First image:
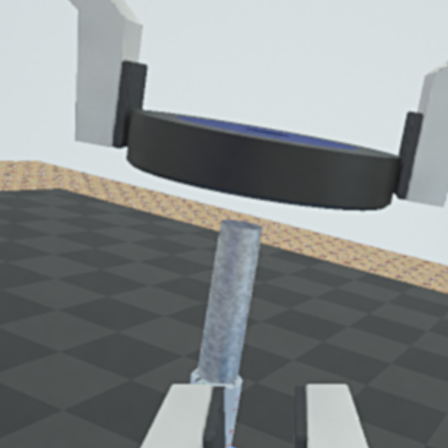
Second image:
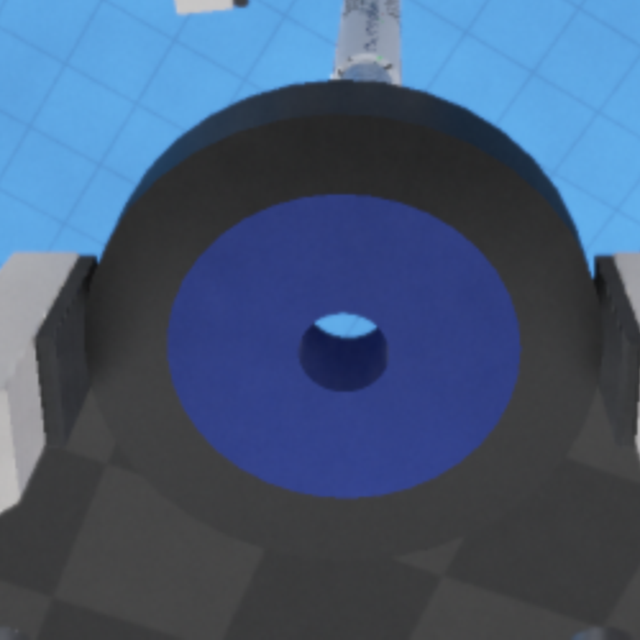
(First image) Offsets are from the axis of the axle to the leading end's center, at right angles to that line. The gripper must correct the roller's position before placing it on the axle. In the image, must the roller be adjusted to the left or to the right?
To the left
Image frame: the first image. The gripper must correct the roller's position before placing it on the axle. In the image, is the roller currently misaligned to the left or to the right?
To the right
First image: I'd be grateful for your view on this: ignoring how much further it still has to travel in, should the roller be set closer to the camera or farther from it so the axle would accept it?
closer
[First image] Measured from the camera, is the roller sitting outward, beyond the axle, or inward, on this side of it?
Outward
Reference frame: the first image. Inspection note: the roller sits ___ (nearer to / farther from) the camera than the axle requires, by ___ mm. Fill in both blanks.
Farther from, 10.3 mm
